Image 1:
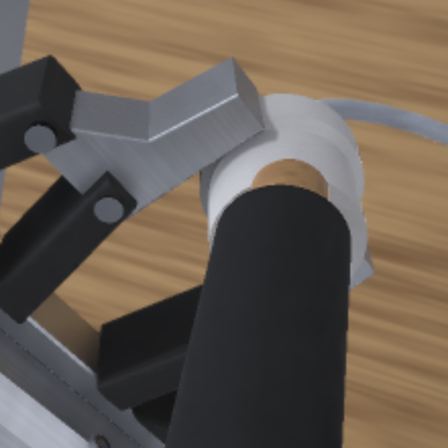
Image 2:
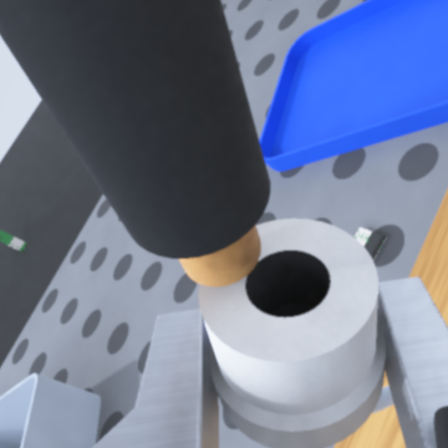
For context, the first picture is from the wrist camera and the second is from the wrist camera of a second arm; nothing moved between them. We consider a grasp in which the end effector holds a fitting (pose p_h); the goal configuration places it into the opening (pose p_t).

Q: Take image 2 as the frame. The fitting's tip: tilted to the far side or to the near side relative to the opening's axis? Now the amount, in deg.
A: Far side, 7°
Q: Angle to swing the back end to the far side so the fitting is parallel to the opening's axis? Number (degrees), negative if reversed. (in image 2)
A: 7
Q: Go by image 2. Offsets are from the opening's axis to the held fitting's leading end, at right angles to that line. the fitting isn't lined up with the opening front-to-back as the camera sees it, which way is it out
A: back, away from the camera
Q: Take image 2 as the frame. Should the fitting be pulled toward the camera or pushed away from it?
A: pulled
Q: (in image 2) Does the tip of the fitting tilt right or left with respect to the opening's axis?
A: Right
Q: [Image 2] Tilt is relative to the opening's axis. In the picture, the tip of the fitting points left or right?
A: right
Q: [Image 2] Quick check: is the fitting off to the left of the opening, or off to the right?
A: It's off to the left.
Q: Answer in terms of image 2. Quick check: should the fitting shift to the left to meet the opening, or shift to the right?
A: It should shift to the right.
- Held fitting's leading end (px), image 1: (290, 191)
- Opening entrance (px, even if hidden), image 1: (288, 244)
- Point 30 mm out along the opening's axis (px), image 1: (304, 384)
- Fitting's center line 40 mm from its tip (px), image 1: (262, 389)
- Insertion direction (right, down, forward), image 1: [-0.02, -0.67, 0.74]
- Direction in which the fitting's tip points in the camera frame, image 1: [0.13, -0.67, 0.73]
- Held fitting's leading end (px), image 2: (222, 253)
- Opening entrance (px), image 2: (287, 281)
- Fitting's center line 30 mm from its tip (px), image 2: (145, 80)
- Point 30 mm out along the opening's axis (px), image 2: (260, 84)
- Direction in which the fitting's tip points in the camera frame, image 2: [0.14, 0.61, 0.78]
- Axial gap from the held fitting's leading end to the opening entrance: 1.1 mm
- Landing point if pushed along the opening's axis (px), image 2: (224, 259)
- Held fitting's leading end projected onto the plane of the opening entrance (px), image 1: (289, 187)
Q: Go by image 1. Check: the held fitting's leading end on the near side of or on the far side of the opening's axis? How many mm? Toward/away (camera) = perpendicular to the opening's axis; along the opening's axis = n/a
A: Near side, 10.1 mm
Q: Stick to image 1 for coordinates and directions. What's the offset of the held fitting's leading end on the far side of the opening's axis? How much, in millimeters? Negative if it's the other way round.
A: -10.1
